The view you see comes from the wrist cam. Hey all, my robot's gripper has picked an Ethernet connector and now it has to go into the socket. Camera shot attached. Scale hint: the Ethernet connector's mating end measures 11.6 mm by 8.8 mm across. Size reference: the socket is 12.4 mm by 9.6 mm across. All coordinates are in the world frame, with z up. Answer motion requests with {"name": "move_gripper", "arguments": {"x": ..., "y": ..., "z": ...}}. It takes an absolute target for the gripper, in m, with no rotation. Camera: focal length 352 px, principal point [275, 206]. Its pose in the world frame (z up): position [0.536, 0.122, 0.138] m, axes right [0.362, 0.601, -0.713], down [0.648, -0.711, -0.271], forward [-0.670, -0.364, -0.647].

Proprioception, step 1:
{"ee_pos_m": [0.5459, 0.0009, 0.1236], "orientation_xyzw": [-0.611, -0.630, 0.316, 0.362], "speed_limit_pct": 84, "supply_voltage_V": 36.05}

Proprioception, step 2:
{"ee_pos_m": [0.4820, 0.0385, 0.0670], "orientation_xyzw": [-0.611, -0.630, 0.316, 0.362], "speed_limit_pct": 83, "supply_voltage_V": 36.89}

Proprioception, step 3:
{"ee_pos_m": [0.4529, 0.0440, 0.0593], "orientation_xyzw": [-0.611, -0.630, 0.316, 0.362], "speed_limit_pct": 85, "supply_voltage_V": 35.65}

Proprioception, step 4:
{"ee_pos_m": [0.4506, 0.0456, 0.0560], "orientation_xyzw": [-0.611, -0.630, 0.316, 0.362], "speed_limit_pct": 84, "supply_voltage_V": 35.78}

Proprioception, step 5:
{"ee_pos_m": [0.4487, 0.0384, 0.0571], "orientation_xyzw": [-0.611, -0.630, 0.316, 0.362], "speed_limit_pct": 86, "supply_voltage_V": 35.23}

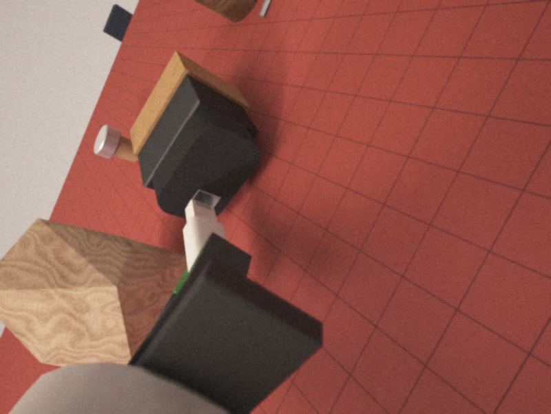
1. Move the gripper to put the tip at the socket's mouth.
{"name": "move_gripper", "arguments": {"x": 0.4414, "y": 0.0393, "z": 0.0521}}
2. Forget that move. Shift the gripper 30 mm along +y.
{"name": "move_gripper", "arguments": {"x": 0.4487, "y": 0.0684, "z": 0.0571}}
